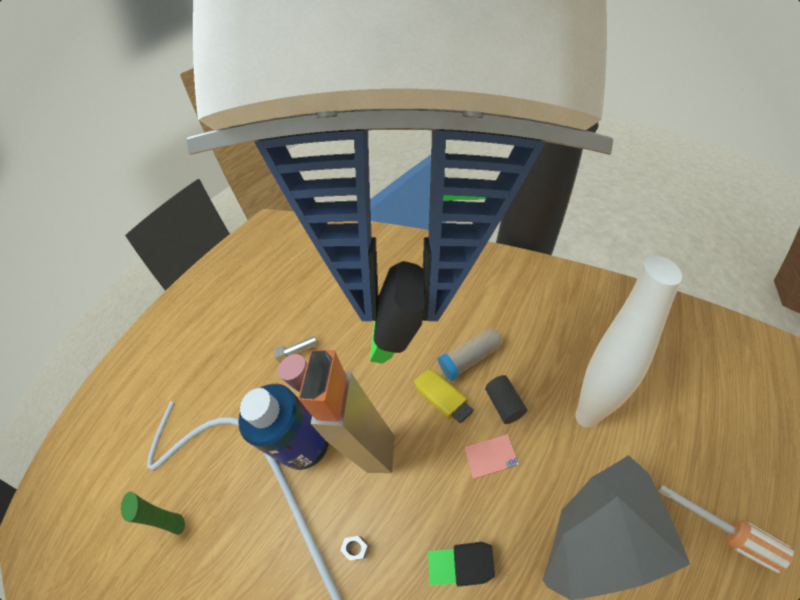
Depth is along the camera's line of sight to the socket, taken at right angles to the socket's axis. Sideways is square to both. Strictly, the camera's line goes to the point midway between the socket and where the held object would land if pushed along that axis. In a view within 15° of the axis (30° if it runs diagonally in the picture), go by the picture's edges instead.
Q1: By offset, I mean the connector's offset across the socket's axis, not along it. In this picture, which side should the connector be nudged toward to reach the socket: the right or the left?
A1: It should be nudged toward the left.

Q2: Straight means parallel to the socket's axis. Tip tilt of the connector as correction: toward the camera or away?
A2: As correction, the tip should be tilted 17.0° toward the camera.

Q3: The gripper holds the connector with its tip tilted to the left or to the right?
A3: The tip is tilted to the left.

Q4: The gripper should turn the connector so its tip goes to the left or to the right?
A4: So the tip goes to the right.

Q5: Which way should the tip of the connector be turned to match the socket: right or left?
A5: Right

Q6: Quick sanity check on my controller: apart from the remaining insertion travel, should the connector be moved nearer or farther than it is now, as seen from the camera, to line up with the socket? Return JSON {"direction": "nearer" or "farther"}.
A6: {"direction": "nearer"}

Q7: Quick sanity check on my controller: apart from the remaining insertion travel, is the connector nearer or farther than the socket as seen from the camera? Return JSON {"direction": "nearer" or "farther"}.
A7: {"direction": "farther"}
